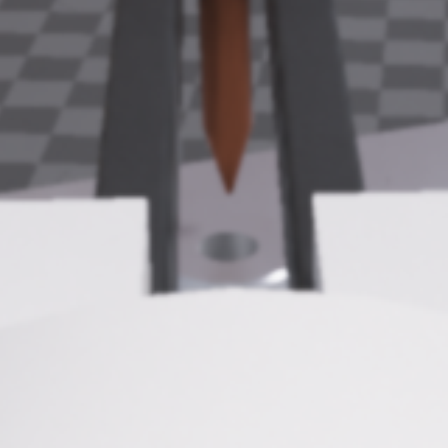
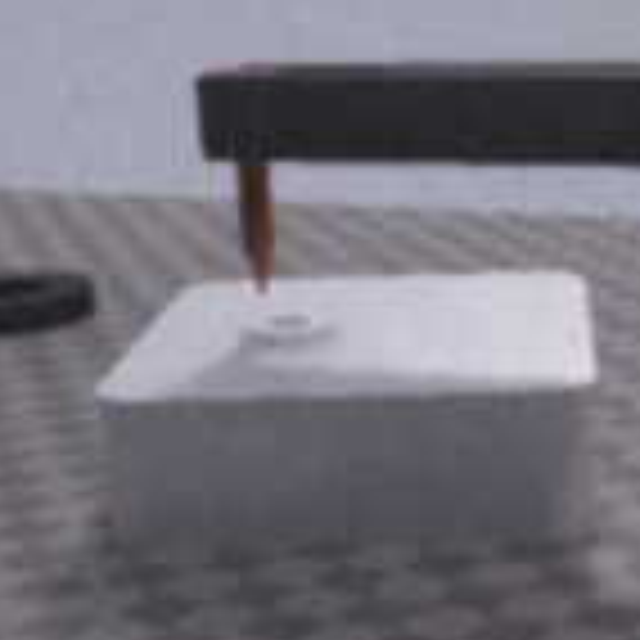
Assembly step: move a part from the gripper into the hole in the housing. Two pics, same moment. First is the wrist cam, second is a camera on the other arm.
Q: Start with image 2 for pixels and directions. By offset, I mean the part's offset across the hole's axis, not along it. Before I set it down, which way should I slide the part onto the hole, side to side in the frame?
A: Right

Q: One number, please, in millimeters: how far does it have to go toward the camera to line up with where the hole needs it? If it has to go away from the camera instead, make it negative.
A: +2 mm

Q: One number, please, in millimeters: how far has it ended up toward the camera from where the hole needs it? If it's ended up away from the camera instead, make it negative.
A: -2 mm

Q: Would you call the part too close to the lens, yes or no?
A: No
